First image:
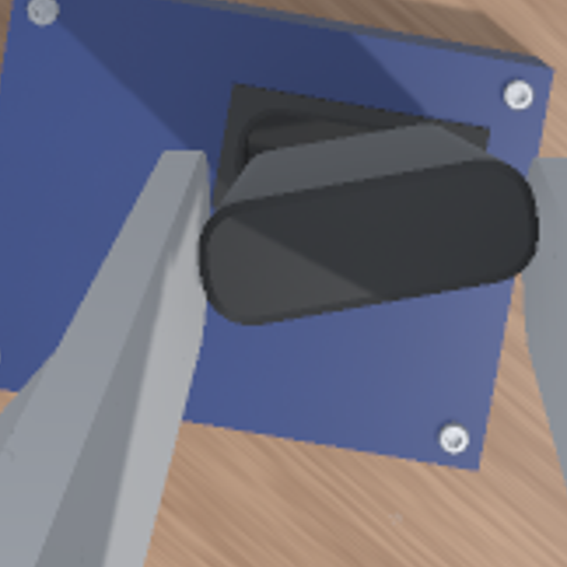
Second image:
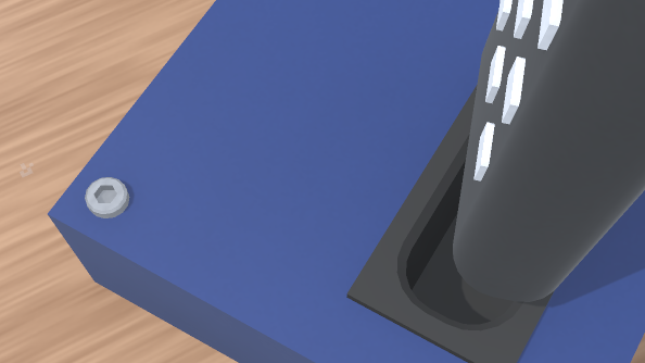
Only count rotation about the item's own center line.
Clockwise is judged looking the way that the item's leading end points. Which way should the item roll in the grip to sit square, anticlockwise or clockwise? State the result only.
clockwise
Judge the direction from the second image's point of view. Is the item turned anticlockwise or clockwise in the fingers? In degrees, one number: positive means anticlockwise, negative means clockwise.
11
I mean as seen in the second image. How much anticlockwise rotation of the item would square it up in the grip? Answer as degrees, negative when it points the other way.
-11
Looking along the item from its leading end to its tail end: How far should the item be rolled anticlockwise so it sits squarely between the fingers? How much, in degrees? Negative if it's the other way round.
11
